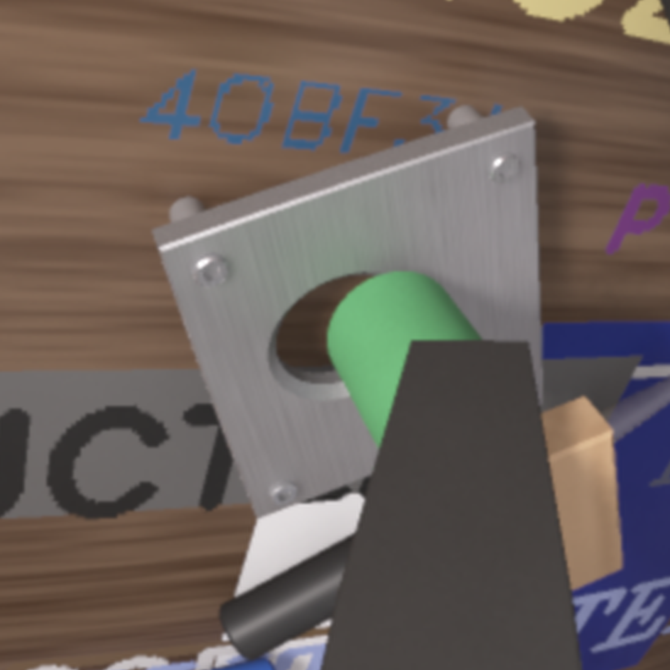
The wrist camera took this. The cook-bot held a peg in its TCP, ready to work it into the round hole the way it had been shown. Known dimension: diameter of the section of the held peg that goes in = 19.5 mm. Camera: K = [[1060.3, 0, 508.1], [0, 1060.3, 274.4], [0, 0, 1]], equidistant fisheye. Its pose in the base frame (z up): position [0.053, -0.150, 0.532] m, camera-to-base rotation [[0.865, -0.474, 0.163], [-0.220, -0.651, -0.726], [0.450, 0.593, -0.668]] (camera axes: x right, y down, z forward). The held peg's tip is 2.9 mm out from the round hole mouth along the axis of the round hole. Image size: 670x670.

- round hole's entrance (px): [346, 339]
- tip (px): [392, 330]
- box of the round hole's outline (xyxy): [279, 282, 412, 391]
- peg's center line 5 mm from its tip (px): [403, 348]
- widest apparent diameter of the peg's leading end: 133 px
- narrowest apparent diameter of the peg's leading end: 107 px
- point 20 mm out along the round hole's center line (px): [399, 433]
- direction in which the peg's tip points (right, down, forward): [-0.41, -0.46, 0.79]
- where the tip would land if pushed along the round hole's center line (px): [384, 318]
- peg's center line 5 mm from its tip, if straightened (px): [405, 353]
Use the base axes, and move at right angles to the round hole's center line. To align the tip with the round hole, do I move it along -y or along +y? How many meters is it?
0.0000 m
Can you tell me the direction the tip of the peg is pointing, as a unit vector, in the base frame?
[0.00, -0.18, -0.98]
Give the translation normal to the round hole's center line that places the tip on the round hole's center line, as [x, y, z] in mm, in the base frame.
[-6.3, 0.0, 0.0]
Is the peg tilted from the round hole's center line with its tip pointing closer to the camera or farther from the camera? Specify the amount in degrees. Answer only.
farther, 10°
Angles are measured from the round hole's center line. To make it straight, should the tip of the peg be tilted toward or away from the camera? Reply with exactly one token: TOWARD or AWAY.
TOWARD
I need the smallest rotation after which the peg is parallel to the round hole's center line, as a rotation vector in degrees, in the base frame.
[10, 0, 0]
